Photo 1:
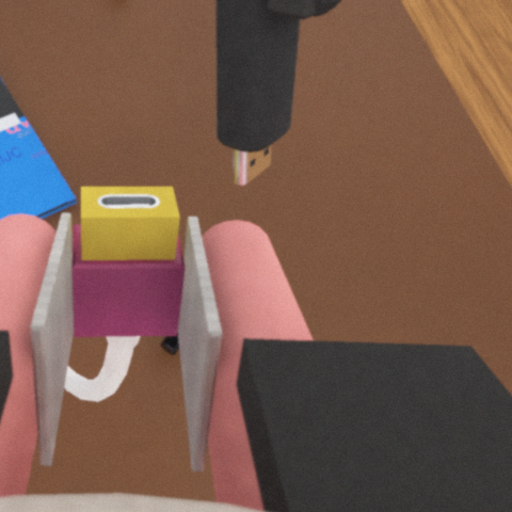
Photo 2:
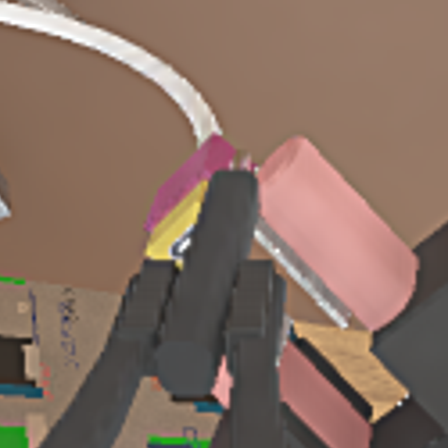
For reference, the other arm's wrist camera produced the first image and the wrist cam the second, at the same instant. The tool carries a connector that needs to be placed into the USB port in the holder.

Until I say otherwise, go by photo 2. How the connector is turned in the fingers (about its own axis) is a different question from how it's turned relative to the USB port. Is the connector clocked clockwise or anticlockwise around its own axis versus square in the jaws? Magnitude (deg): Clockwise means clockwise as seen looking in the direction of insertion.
0°

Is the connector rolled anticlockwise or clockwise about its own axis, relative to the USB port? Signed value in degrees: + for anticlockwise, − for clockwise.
43

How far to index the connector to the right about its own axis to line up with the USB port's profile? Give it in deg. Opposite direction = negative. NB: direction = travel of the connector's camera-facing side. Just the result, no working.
43

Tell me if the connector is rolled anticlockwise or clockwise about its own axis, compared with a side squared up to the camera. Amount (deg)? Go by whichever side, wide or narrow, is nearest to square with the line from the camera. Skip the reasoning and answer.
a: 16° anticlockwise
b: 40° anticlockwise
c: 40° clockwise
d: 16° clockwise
a

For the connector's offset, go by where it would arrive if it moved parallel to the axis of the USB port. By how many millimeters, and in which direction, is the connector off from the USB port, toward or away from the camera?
19.1 mm toward the camera

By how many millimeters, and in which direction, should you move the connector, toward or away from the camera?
19.1 mm away from the camera

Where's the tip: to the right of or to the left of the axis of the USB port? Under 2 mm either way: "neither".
Right

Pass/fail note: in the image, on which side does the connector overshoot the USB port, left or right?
Right

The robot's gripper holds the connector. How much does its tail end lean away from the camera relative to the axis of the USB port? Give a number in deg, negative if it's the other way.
9
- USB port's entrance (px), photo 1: [128, 201]
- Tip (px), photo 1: [251, 173]
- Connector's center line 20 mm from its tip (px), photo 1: [257, 47]
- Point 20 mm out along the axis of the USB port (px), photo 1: [134, 72]
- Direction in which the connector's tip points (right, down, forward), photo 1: [0.12, 0.74, 0.66]
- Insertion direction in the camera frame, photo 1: [-0.02, 0.78, 0.62]
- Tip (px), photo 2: [242, 167]
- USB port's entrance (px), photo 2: [189, 241]
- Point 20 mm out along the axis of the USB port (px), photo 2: [168, 309]
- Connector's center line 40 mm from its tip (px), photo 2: [193, 341]
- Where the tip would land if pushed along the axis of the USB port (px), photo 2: [244, 159]
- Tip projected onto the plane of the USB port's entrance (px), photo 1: [248, 189]
